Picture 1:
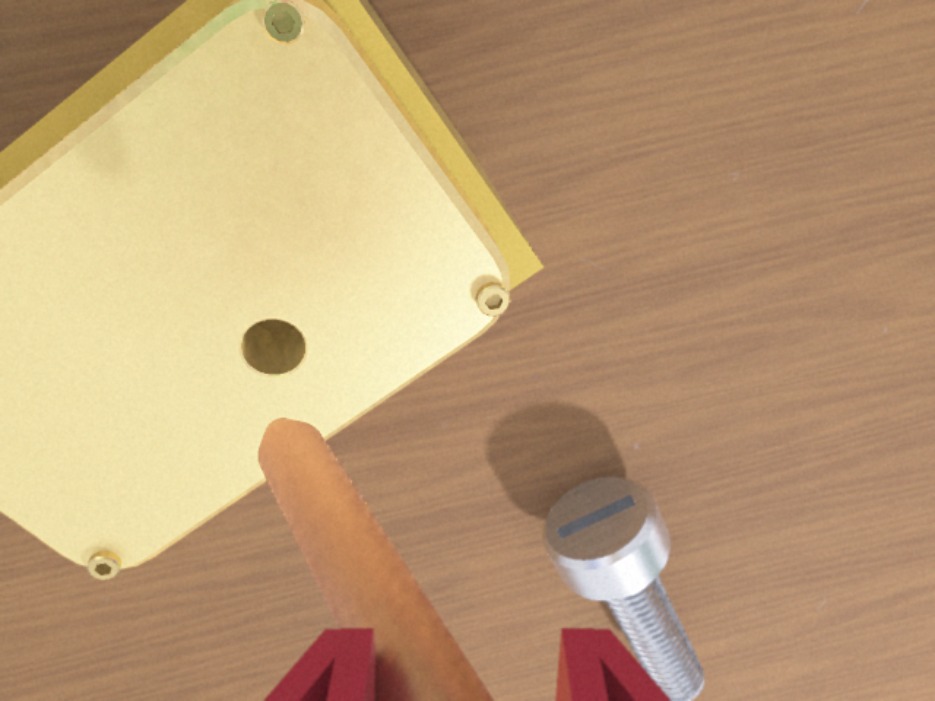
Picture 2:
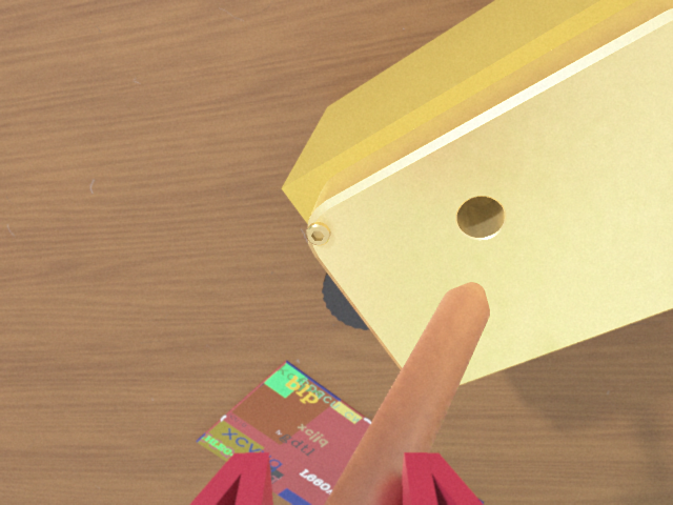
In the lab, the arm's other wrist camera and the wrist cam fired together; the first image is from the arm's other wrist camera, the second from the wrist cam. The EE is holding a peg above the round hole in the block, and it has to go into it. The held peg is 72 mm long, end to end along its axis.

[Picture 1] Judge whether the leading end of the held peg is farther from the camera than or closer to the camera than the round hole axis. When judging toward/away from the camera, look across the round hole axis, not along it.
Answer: closer
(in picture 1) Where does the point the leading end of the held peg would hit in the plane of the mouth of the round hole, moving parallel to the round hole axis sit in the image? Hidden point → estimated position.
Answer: (288, 339)
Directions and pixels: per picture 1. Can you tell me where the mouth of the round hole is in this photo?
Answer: (273, 348)
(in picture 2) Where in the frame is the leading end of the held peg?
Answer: (473, 291)
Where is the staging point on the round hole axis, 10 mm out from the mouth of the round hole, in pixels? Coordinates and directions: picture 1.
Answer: (269, 379)
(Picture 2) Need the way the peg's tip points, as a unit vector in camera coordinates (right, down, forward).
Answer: [0.45, -0.49, 0.74]
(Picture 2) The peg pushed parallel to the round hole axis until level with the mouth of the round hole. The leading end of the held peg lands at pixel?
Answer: (468, 223)
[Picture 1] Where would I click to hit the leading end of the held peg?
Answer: (280, 432)
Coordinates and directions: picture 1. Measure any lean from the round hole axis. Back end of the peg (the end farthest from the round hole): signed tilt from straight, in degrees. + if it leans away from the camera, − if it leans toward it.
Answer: -6.1°
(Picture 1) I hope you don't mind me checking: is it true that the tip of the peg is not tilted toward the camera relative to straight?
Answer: Yes
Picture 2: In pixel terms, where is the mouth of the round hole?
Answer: (480, 218)
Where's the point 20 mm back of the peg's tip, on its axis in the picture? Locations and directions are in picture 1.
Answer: (327, 514)
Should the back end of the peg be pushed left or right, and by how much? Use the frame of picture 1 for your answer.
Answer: Left, 17.2°
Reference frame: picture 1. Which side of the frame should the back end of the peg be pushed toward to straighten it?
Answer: Left
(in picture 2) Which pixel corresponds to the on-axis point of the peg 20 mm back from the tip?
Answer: (438, 361)
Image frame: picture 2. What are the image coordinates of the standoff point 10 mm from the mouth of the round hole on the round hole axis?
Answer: (483, 240)
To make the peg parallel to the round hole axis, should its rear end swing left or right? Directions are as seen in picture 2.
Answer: right
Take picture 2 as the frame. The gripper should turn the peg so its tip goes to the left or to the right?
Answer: So the tip goes to the left.
